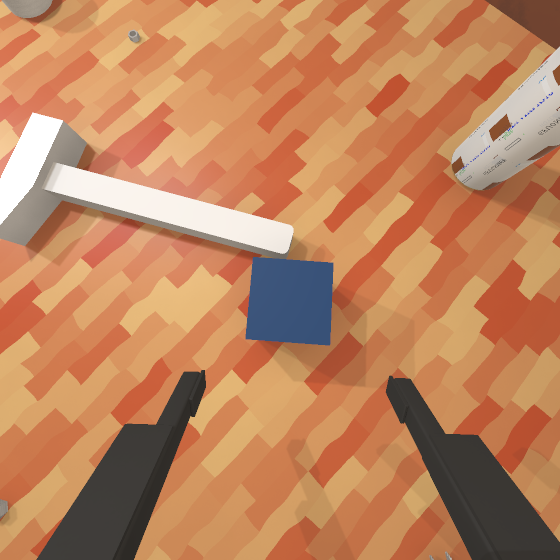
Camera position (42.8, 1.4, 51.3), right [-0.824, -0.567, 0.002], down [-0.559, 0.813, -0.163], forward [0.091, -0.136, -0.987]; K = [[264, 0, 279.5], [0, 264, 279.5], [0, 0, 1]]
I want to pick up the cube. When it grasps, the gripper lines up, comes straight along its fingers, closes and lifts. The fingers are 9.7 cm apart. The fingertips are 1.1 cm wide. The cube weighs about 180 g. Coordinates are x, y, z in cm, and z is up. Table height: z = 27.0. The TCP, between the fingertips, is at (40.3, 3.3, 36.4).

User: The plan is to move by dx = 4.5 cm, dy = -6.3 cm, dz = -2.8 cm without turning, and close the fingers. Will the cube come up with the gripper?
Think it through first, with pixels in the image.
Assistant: Open fingertips: (220, 251) and (361, 256)
Their height above the table: 6.7 cm
Way in: clear.
Between the pads: nothing. They close 0.7 cm short of it.
Answer: No

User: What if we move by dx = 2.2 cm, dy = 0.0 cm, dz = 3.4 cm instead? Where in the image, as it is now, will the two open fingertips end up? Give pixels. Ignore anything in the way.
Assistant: (140, 362) and (374, 370)
